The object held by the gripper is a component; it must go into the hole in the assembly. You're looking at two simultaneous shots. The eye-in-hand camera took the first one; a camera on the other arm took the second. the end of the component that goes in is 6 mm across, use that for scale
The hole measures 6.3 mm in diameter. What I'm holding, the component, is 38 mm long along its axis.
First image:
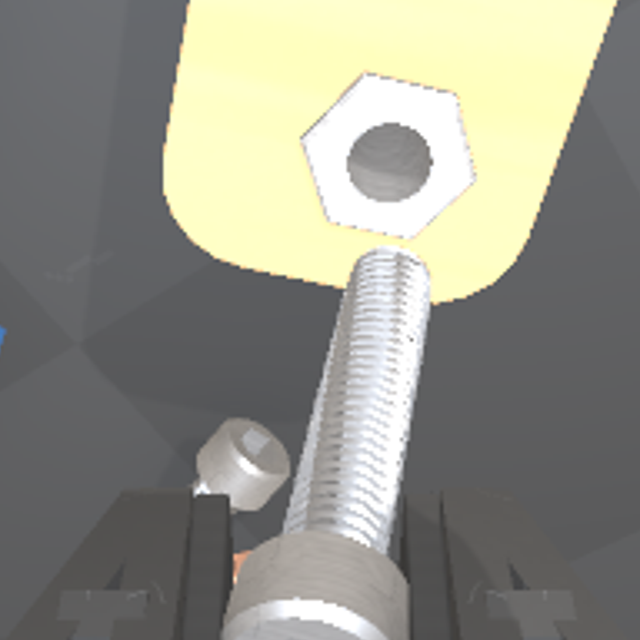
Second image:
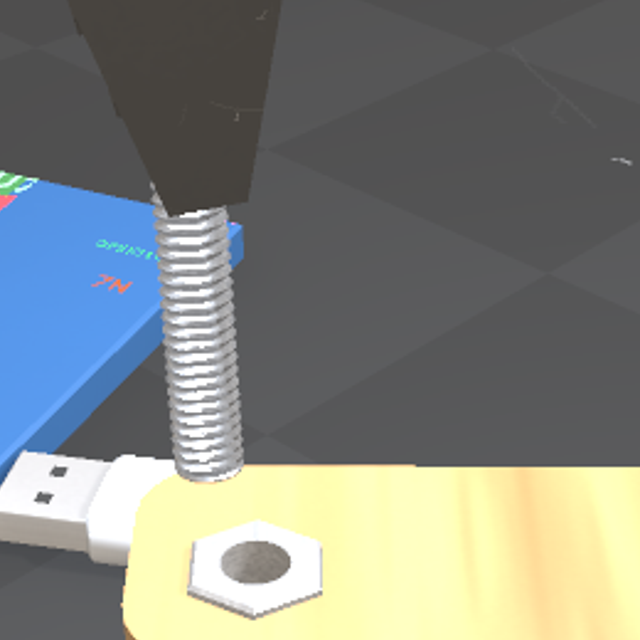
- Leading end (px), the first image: (391, 281)
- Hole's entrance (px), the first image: (389, 163)
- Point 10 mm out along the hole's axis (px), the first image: (395, 229)
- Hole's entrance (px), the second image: (255, 562)
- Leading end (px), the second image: (209, 468)
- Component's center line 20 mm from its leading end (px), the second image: (192, 243)
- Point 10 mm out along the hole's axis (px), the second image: (252, 470)
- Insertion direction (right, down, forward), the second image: [-0.03, 0.79, 0.62]
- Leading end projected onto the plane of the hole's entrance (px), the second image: (214, 566)
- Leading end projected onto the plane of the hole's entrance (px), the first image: (385, 209)
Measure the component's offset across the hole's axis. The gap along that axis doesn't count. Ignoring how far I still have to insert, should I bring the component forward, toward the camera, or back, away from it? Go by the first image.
I should bring it forward.
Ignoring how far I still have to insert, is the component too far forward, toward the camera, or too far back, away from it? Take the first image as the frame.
It's too far back.
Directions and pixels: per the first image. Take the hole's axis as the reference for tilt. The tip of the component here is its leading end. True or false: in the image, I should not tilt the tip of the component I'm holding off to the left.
False
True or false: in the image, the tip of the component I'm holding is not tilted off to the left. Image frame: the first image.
True
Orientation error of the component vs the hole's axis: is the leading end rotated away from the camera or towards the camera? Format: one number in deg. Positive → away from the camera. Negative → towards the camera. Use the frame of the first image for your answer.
1.0
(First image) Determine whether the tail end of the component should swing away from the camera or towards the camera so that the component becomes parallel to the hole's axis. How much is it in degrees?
Away, 1.0°
